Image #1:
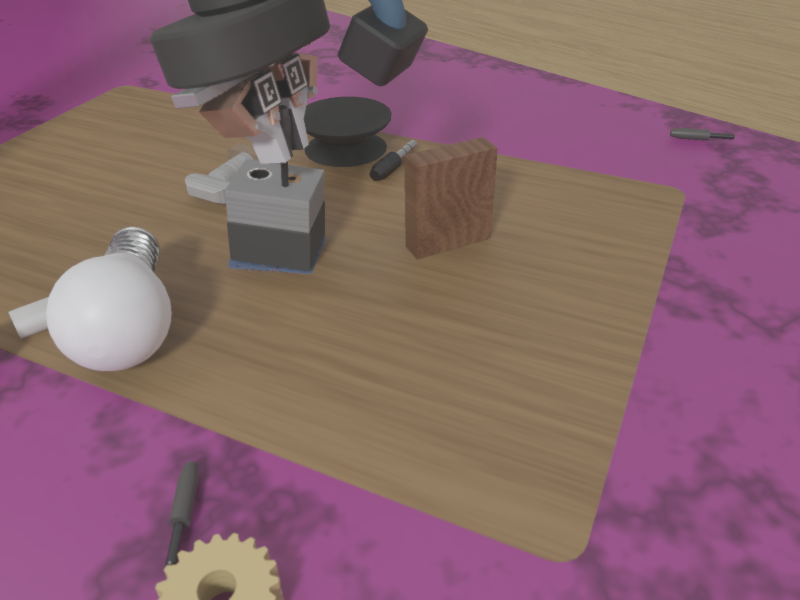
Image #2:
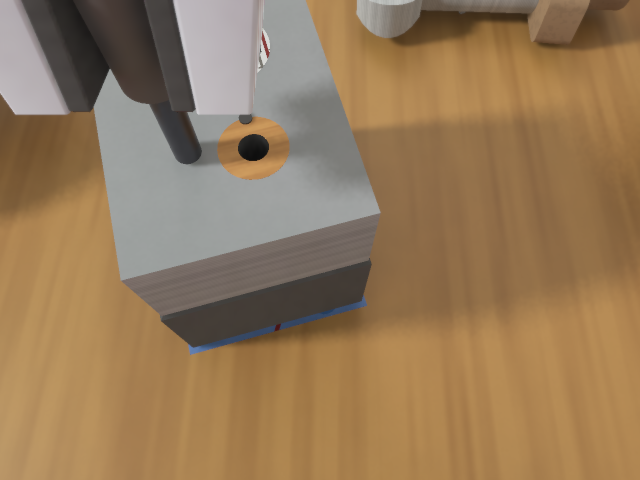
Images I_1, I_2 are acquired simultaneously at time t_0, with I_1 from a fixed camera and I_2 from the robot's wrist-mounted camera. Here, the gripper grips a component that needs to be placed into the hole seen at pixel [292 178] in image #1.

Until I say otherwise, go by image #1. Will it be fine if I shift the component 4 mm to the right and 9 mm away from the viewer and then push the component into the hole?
Yes. It's already straight, so go ahead.
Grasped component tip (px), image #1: [285, 186]
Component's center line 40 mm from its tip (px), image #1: [282, 118]
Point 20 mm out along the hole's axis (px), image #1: [291, 146]
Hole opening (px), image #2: [253, 147]
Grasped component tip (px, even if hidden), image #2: [188, 154]
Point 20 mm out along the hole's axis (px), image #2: [233, 55]
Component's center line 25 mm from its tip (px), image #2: [134, 30]
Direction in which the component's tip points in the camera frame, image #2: [0.00, 0.36, 0.93]
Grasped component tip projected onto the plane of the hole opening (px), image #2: [189, 154]
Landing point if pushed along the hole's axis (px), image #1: [285, 186]
